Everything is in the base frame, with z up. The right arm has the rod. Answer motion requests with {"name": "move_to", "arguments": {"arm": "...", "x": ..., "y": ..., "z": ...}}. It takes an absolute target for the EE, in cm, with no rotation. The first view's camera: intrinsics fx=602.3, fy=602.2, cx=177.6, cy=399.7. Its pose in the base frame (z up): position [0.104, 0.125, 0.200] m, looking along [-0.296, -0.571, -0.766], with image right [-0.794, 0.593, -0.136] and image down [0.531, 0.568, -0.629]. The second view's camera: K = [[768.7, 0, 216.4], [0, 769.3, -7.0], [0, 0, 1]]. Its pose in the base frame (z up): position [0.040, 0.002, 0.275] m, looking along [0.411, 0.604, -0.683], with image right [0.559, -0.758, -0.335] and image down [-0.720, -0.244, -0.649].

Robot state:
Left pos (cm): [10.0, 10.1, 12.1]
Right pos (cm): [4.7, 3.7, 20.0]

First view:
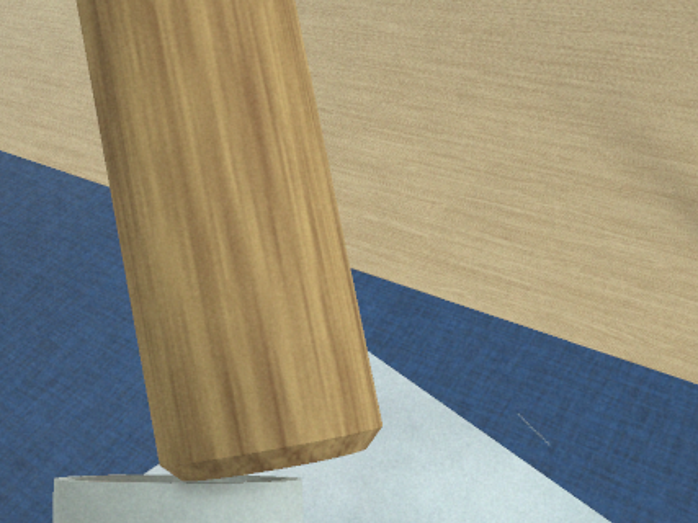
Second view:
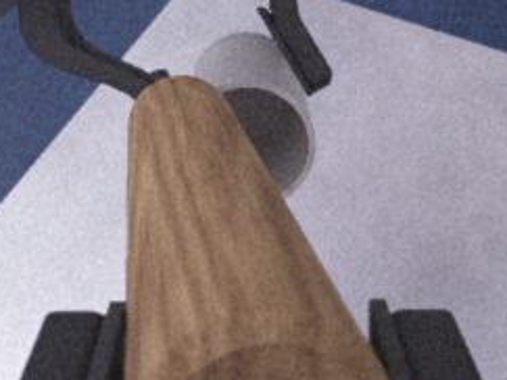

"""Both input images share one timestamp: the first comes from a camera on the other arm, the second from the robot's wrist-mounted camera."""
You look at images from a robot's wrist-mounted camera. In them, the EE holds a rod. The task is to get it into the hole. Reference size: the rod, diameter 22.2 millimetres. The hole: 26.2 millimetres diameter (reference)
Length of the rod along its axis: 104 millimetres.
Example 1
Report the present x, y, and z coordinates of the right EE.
[4.7, 3.7, 20.0]
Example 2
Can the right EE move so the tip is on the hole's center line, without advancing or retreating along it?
{"name": "move_to", "arguments": {"arm": "right", "x": 5.2, "y": 2.5, "z": 19.1}}
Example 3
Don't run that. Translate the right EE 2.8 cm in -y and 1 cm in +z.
{"name": "move_to", "arguments": {"arm": "right", "x": 4.7, "y": 0.9, "z": 21.0}}
